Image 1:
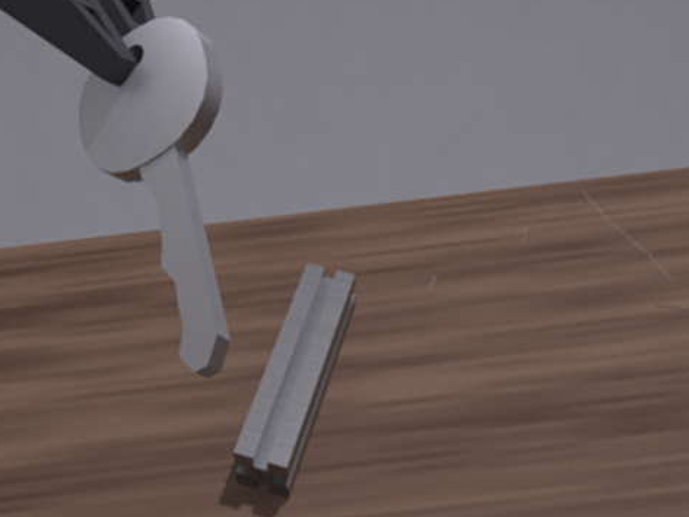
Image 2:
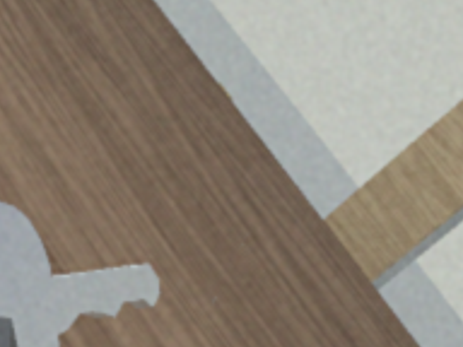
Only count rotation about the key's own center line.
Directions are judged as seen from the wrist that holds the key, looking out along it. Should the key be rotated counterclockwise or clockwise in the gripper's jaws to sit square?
clockwise
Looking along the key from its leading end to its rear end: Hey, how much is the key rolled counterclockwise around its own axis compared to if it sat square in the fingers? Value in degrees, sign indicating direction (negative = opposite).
-5
